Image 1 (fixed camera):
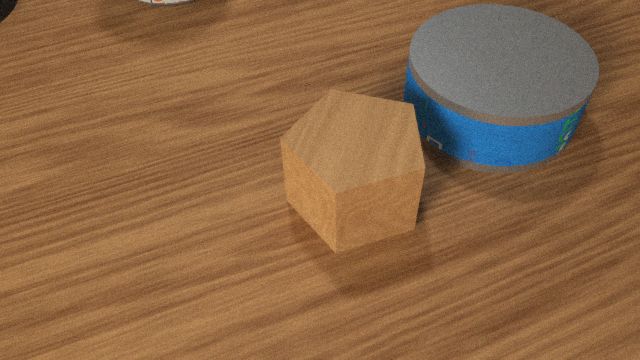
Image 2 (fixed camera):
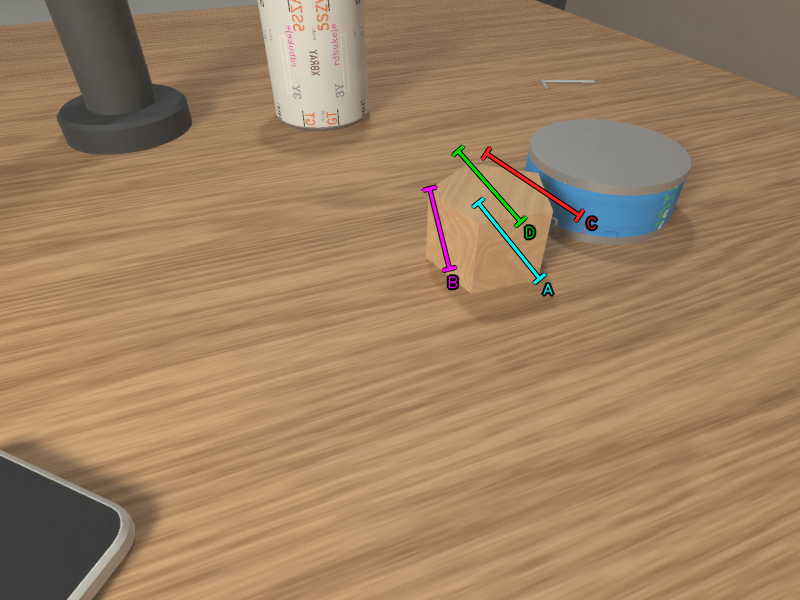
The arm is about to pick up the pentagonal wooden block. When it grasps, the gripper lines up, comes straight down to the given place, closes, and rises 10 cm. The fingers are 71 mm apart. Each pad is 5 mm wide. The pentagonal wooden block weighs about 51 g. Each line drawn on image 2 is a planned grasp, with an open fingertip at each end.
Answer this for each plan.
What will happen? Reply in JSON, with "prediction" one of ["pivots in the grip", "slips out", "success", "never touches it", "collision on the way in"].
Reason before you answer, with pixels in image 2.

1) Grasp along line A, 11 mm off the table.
Open fingertips: [478, 202] and [539, 278]
Way in: clear.
The fingers overlap it by 28 mm from their tips.
Width at the pads: 48 mm
Once gripped, the pads press on it about 20° from head-on.
Weight: about 51 g
Center of mass: [488, 226], 11 mm horizontally from the middle of where it's gripped
The pads can hold that.
Answer: {"prediction": "success"}
